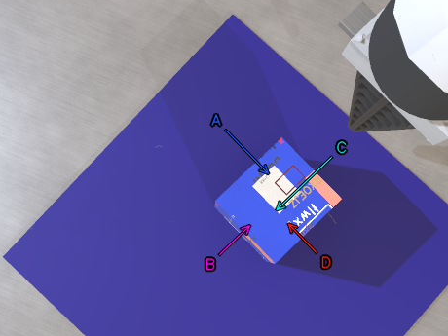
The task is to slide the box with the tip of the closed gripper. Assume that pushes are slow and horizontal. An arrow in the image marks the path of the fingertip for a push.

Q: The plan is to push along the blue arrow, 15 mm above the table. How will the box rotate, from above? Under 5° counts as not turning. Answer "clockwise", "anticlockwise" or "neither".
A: clockwise
